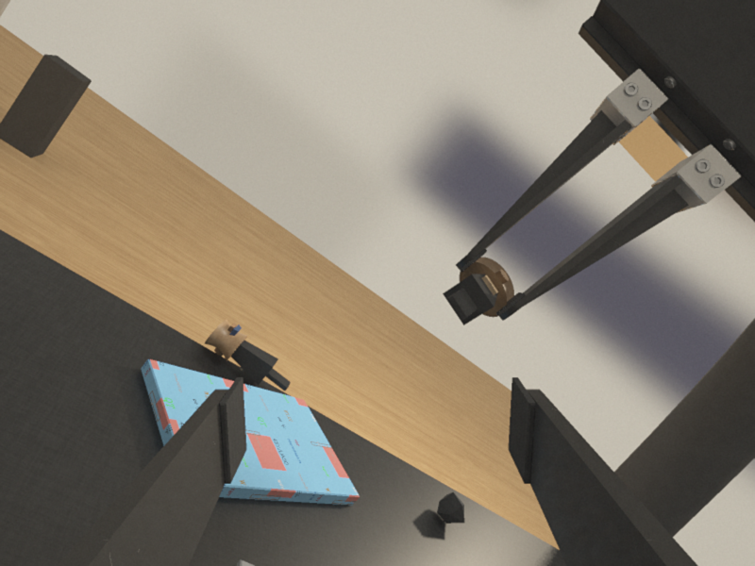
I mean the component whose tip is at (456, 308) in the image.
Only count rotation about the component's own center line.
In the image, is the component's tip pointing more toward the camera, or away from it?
Toward
